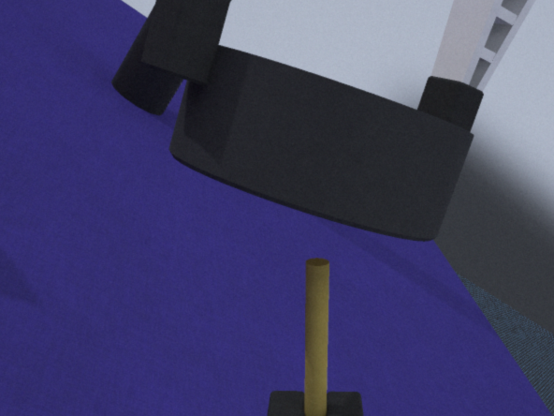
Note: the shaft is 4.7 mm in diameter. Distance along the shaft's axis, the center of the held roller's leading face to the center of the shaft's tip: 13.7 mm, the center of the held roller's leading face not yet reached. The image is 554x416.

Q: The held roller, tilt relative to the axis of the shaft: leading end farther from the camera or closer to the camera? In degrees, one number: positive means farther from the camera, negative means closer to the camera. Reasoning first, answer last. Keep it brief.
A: If it were straight, the held roller would be seen about 75° from end-on
It's seen about 84° from end-on
Its rear end leans 84 - 75 = 9° farther from the camera, so its leading end points closer to the camera
=> -9
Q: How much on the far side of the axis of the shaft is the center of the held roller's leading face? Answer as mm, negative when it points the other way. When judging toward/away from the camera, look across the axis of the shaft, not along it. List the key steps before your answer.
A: Leading end at (304, 195), shaft at (317, 261)
Gap along the axis ≈ 13.7 mm
Pushed straight on, it lands at (304, 264)
Its miss has a component of 3.2 px closer to the camera
Scale that way ≈ 1.78 px/mm
Offset = 3.2 / 1.78 = 1.8 mm
=> -1.8
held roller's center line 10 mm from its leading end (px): (321, 142)
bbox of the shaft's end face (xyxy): [305, 257, 329, 266]
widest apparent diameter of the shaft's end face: 24 px
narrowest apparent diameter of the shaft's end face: 8 px
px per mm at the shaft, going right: 5.1
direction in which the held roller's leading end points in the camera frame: [-0.31, 0.92, 0.23]
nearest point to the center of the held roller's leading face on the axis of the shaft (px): (318, 192)
